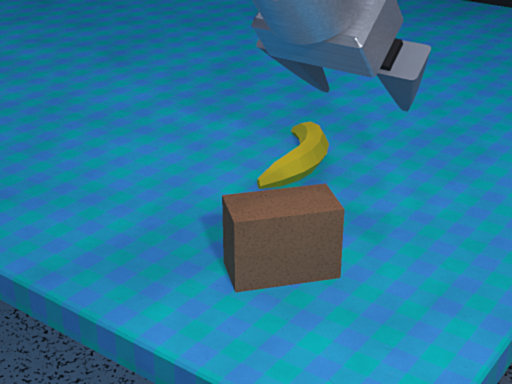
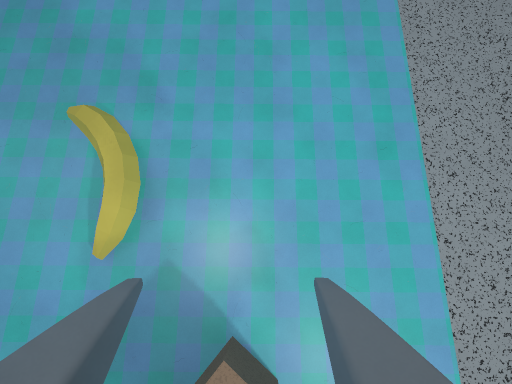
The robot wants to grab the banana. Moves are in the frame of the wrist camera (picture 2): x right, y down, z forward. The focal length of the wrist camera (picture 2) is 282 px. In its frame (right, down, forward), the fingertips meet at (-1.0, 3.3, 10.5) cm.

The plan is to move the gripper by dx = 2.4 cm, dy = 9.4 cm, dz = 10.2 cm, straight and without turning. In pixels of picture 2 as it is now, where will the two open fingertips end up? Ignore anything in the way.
(231, 365) and (318, 365)

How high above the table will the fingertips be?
-0.8 cm

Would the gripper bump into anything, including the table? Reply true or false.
true

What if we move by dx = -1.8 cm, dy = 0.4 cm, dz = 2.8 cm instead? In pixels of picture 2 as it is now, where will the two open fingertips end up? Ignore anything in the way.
(128, 270) and (263, 269)

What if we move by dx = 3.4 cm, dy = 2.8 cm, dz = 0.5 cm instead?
(234, 348) and (397, 348)

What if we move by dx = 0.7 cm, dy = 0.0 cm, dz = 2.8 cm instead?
(182, 262) and (317, 262)

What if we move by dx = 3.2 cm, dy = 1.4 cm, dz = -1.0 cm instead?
(224, 331) and (412, 331)
